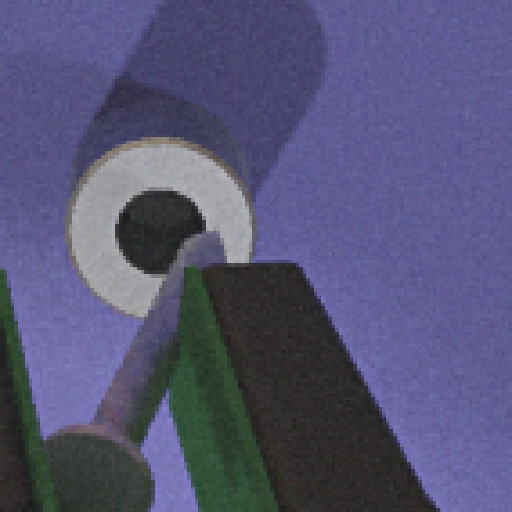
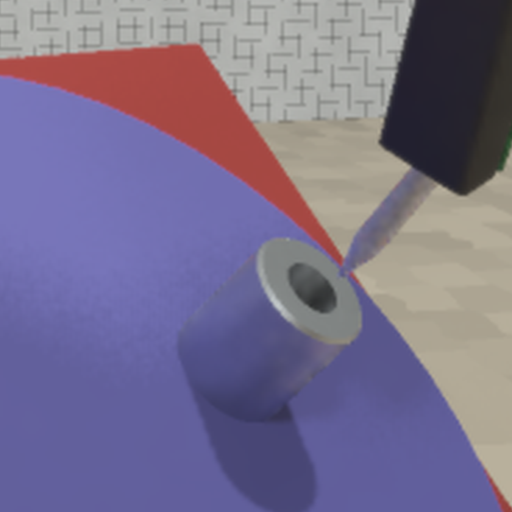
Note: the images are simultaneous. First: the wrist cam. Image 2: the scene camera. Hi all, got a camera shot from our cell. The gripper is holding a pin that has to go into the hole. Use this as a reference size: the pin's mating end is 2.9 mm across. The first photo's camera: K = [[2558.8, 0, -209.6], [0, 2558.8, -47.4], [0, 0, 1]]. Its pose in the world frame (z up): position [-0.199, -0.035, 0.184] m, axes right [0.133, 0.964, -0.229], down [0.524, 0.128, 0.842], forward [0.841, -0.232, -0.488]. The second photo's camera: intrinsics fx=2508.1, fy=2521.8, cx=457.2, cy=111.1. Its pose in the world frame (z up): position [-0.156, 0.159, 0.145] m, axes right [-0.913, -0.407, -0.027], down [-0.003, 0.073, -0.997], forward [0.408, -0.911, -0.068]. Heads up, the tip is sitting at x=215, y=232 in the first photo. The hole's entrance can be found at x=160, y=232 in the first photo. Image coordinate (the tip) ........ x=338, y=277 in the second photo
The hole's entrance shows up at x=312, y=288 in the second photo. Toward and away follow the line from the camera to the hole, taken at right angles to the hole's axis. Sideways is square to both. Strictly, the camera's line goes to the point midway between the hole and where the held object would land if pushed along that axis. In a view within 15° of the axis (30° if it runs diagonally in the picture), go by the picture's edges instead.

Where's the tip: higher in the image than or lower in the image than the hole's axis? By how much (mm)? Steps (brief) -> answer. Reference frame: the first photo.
Tip at x=215, y=232, hole at x=160, y=232
Gap along the axis ≈ 5.0 mm
Pushed straight in, it lands at x=213, y=212
Its miss has a component of 22.1 px up in the image
Scale that way ≈ 15.26 px/mm
Offset = 22.1 / 15.26 = 1.4 mm
Final answer: higher, 1.4 mm
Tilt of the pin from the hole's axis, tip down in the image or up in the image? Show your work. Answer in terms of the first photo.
Tip at x=215, y=232
30 mm back along its center line: x=112, y=442
If it were straight, that would be at x=234, y=385
The difference has a component of 67.2 px down in the image
At about 18.98 px/mm, that's 67.2 / 18.98 = 3.5 mm
Its rear end leans asin(3.5 / 30) = 7° that way, so its tip points up in the image
Final answer: up
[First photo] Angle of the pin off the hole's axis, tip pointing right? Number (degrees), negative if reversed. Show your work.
Tip at x=215, y=232
30 mm back along its center line: x=112, y=442
If it were straight, that would be at x=234, y=385
The difference has a component of 120.4 px left
At about 19.97 px/mm, that's 120.4 / 19.97 = 6.0 mm
Its rear end leans asin(6.0 / 30) = 12° that way, so its tip points right
Final answer: 12
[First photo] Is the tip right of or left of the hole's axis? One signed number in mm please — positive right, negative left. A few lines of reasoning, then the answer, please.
Tip at x=215, y=232, hole at x=160, y=232
Gap along the axis ≈ 5.0 mm
Pushed straight in, it lands at x=213, y=212
Its miss has a component of 51.6 px right
Scale that way ≈ 15.87 px/mm
Offset = 51.6 / 15.87 = 3.3 mm
Final answer: 3.3
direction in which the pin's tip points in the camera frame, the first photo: [0.33, -0.26, 0.91]
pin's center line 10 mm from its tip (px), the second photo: x=406, y=197
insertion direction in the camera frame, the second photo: [-0.63, 0.62, 0.46]
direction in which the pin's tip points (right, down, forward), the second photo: [-0.62, 0.74, 0.26]
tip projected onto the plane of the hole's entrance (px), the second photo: x=305, y=310
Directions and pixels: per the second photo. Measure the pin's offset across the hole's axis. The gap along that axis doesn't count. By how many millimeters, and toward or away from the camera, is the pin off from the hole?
3.4 mm toward the camera.
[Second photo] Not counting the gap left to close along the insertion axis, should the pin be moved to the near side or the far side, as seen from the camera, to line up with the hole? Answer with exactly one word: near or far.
far
